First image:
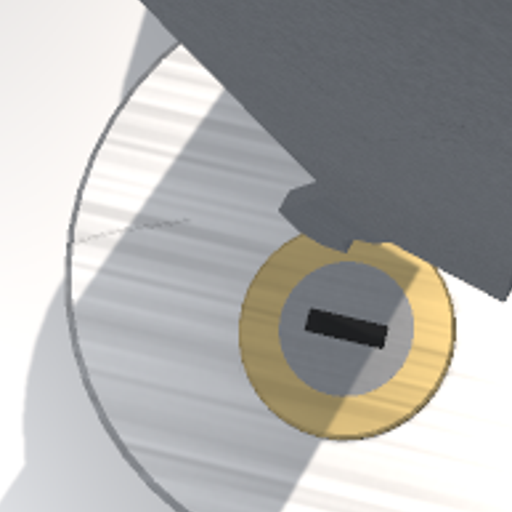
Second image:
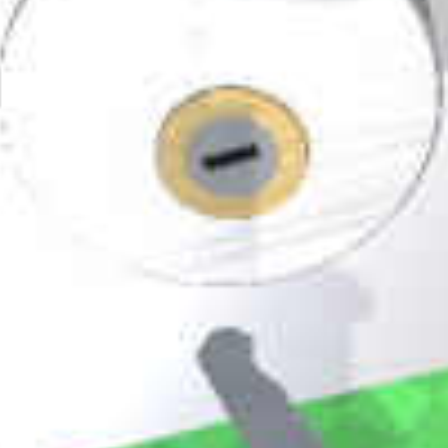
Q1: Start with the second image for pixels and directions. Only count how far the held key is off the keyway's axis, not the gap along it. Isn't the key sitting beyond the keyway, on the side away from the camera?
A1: No
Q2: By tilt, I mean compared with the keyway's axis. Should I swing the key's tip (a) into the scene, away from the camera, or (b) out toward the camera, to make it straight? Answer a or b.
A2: b
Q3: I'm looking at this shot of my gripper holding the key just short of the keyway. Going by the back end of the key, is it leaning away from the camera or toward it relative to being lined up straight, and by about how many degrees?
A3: Toward the camera, 4°
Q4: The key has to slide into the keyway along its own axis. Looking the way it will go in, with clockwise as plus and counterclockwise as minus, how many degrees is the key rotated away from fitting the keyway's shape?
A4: +15°
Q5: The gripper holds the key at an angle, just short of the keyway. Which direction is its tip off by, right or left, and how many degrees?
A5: Left, 21 degrees
